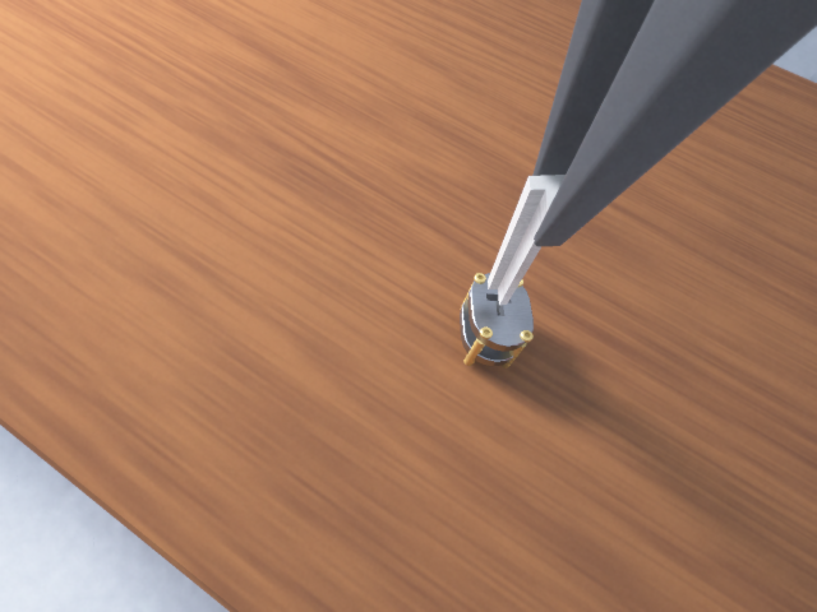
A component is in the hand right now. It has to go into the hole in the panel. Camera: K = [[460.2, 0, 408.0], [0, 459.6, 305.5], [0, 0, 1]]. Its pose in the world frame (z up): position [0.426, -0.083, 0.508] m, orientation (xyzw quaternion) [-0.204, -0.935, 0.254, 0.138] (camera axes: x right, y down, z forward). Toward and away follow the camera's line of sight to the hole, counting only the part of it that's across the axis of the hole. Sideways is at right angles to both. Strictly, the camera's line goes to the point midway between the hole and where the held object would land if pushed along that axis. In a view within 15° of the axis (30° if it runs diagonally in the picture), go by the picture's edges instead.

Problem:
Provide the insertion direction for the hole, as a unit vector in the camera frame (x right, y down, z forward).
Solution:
[-0.16, 0.53, 0.83]

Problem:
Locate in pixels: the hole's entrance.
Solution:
[499, 305]

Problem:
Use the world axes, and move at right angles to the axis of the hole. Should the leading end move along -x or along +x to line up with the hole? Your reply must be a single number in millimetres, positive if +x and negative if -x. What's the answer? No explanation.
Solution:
-2

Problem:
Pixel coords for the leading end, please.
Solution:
[501, 292]

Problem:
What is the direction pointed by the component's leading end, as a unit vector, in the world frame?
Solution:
[-0.29, -0.17, -0.94]

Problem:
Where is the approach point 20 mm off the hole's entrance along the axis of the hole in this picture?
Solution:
[513, 281]

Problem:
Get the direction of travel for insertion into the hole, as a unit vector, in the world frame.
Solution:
[0.00, 0.00, -1.00]

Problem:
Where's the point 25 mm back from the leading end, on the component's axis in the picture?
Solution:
[511, 274]

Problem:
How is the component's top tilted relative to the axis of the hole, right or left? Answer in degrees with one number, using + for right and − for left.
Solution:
-1

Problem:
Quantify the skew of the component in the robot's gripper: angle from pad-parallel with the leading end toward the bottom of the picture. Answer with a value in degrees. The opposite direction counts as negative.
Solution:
0

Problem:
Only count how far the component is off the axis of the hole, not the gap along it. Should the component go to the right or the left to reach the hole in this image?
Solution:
The right

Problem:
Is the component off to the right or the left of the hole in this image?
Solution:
The left

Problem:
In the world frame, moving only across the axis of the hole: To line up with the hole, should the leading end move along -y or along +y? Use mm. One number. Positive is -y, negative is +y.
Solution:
-1

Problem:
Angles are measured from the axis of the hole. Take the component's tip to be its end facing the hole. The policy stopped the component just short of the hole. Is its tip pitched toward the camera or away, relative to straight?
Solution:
Its tip is pitched away from the camera.

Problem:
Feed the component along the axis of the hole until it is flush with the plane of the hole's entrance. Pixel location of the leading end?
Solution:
[494, 304]
